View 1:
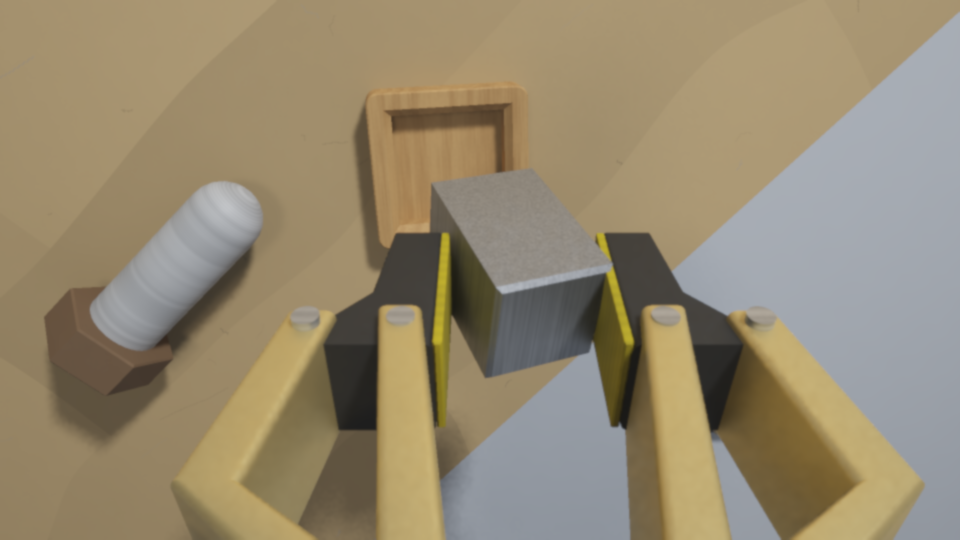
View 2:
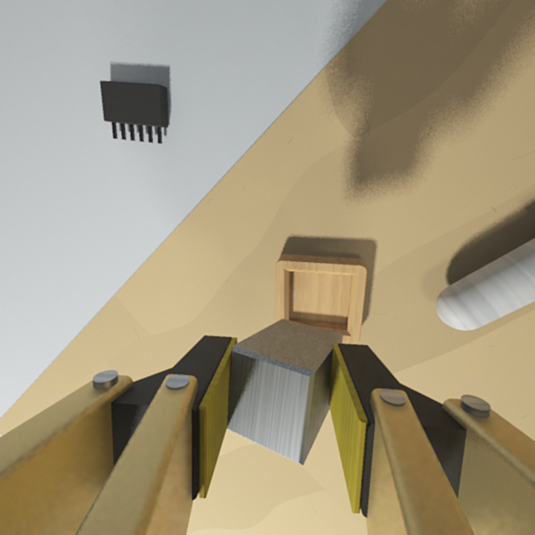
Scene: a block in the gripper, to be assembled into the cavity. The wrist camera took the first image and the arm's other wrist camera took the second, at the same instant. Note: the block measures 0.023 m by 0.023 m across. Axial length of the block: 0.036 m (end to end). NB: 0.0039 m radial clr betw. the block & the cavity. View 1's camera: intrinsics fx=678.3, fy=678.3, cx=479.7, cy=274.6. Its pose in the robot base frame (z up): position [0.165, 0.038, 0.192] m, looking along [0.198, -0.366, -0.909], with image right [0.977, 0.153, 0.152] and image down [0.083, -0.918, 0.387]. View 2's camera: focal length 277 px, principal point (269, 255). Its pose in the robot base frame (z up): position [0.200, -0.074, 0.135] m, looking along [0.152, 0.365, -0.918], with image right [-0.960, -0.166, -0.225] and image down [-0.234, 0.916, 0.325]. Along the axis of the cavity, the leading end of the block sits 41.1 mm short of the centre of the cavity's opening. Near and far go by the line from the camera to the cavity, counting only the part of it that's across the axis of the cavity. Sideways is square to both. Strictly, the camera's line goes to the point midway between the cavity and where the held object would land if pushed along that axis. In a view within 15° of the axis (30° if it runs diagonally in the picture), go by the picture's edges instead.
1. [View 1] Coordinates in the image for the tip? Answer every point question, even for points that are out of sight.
(477, 217)

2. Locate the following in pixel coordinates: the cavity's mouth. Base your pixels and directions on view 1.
(451, 170)

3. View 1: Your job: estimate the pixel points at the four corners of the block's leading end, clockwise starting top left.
(433, 183), (525, 170), (515, 247), (430, 263)

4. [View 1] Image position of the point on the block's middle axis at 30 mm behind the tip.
(535, 304)

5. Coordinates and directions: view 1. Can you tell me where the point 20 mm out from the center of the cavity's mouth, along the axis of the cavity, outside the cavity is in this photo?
(460, 190)

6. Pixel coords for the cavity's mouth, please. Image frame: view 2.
(318, 302)

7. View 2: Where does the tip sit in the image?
(308, 355)

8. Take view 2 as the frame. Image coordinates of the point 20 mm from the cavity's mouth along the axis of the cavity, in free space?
(315, 325)

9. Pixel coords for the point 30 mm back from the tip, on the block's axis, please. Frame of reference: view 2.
(274, 392)

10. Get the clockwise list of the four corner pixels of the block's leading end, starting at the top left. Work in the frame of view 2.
(285, 321), (340, 335), (333, 393), (278, 374)

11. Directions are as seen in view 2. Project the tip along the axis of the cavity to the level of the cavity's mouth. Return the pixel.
(316, 301)

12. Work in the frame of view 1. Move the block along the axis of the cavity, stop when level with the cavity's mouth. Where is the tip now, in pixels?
(455, 171)

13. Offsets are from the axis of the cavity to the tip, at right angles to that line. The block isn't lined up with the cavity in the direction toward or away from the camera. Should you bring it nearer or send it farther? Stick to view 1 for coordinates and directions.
Nearer

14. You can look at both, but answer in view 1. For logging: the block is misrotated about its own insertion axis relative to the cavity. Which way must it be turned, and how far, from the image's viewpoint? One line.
counterclockwise 2 degrees

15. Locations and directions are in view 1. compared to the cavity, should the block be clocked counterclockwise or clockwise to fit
counterclockwise

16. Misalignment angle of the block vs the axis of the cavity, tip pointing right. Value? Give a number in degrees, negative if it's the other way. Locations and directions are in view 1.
-6

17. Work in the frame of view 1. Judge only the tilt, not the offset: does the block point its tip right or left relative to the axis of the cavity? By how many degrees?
Left, 6 degrees

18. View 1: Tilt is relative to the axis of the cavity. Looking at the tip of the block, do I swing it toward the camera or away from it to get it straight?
Away

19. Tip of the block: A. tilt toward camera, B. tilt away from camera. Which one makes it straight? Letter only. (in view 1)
B

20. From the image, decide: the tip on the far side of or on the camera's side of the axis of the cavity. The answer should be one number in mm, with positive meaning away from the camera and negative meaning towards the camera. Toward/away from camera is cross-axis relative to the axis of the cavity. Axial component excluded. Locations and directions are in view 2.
-0.3

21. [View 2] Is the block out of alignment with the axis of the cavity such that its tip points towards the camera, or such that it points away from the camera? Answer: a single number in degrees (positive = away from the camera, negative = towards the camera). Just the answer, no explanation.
+17

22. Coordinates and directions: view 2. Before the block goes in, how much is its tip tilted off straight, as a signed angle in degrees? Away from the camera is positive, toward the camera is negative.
+17°
